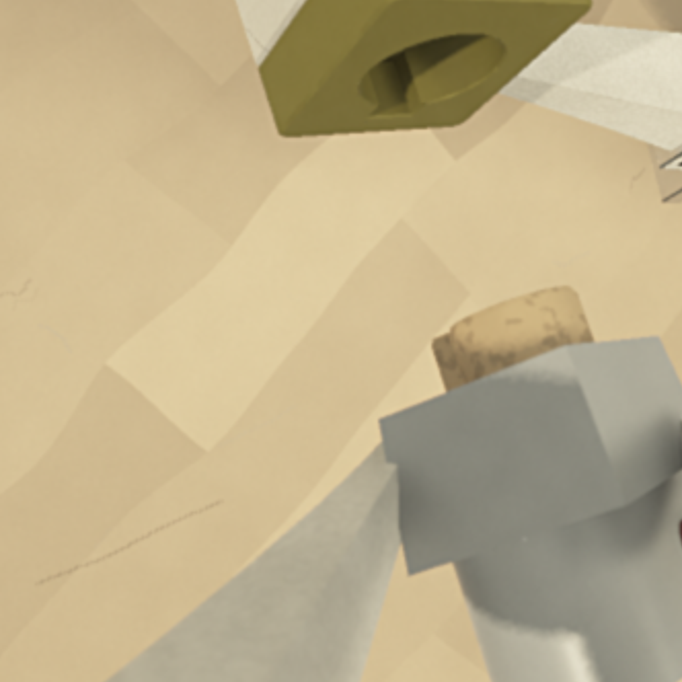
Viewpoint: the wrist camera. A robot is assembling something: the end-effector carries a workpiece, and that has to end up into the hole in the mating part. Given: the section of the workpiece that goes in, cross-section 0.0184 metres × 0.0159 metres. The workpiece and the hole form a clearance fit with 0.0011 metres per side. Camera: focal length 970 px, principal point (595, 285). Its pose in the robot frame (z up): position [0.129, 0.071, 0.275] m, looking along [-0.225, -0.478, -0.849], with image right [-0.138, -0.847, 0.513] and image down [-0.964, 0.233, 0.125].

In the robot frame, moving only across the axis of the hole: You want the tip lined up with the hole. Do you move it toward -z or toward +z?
+z
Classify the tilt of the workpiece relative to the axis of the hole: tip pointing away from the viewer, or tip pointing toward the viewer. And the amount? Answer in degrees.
0 deg
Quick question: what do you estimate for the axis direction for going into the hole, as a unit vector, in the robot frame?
[0.91, 0.00, -0.40]
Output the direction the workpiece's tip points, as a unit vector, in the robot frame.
[0.91, 0.00, -0.40]
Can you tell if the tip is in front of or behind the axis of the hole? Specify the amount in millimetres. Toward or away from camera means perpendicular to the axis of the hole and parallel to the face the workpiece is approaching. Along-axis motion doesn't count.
1.8 mm behind
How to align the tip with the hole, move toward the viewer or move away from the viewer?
toward
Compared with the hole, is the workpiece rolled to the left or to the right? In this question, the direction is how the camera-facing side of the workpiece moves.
right
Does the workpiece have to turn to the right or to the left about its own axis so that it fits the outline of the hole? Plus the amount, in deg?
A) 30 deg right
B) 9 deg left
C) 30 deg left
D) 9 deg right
C
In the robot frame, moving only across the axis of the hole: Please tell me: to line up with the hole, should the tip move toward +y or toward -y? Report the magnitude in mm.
0.4 mm +y
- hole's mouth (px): (433, 73)
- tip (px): (511, 309)
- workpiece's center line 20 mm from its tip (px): (567, 472)
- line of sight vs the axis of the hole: 67 deg
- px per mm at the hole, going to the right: 8.4
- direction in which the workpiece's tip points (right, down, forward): [-0.33, -0.93, 0.14]
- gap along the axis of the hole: 29.8 mm
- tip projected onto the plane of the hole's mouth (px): (432, 79)
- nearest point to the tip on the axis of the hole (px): (513, 305)
